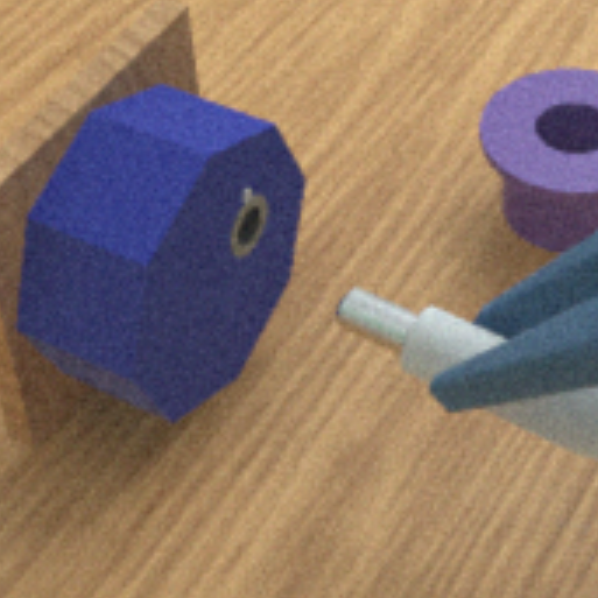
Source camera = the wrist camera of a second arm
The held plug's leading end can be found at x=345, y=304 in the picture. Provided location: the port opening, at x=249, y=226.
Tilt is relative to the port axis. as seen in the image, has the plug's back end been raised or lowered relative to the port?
it's been lowered.
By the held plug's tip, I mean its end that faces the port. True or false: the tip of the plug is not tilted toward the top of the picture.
False
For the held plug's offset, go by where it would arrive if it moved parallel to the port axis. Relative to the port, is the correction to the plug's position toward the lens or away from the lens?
Away from the lens
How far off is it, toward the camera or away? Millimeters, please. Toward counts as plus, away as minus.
+8.2 mm
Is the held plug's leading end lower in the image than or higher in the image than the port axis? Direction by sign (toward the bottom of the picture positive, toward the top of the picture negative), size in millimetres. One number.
5.0
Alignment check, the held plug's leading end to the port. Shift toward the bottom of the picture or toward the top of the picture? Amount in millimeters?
Up, 5.0 mm
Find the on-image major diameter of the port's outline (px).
43 px
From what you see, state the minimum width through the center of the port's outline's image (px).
19 px
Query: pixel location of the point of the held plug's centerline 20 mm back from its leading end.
x=483, y=369
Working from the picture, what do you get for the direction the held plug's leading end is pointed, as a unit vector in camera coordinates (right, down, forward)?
[-0.83, -0.34, 0.45]
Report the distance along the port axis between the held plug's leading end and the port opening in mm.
20.4 mm
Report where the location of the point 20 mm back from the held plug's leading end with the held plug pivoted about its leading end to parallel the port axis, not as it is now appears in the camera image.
x=488, y=361
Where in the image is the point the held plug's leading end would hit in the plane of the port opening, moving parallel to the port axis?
x=209, y=251
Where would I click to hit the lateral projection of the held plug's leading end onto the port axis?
x=380, y=276
